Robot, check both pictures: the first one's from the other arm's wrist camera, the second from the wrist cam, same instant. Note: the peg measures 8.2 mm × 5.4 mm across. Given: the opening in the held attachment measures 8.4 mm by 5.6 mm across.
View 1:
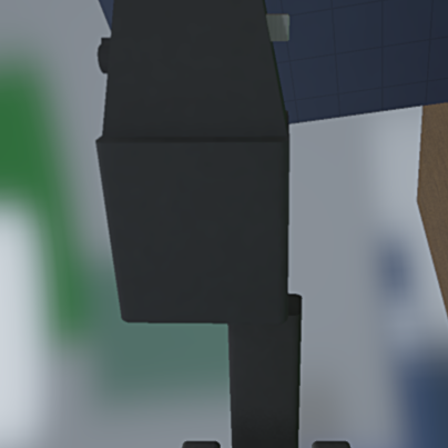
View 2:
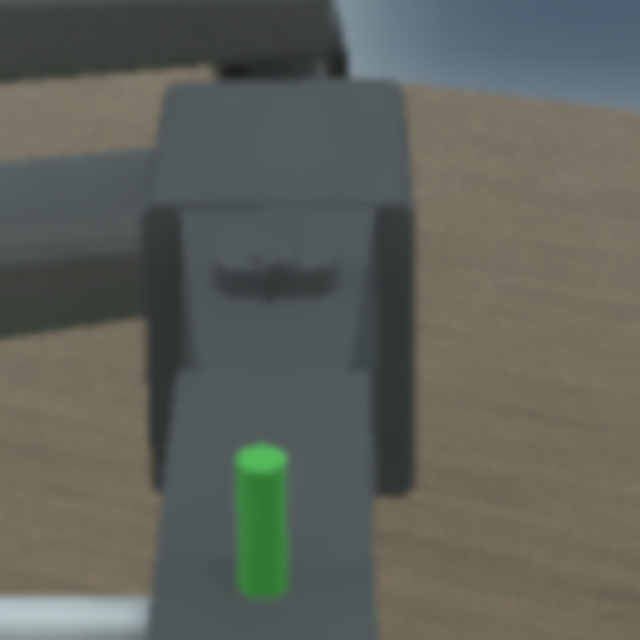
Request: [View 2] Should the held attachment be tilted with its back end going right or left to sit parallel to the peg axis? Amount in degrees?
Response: right, 4°
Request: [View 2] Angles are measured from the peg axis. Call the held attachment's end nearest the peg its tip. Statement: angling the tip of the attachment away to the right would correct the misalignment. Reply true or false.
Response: false
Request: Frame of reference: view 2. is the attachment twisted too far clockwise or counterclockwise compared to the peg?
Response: counterclockwise
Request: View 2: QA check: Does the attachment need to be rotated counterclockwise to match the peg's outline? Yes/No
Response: No
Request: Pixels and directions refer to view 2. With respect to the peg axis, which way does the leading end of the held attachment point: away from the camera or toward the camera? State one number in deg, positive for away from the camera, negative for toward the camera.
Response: +1
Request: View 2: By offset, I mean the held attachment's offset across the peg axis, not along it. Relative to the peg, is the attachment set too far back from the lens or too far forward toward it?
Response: Too far forward toward the lens, 5.9 mm.
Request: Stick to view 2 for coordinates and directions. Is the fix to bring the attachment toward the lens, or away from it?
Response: Away from the lens, 5.9 mm.
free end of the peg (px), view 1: (265, 303)
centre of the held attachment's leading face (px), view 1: (211, 289)
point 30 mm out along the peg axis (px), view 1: (264, 9)
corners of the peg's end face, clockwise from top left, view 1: (232, 291), (302, 293), (301, 316), (225, 313)
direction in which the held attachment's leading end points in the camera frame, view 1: [0.01, 0.90, 0.43]
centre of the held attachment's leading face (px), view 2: (285, 212)
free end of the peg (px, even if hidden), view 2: (309, 286)
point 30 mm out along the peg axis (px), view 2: (349, 560)
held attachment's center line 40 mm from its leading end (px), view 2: (271, 597)
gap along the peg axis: 0.23 cm
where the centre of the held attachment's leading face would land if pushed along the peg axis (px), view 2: (283, 196)
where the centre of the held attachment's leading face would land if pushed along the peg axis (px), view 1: (212, 308)
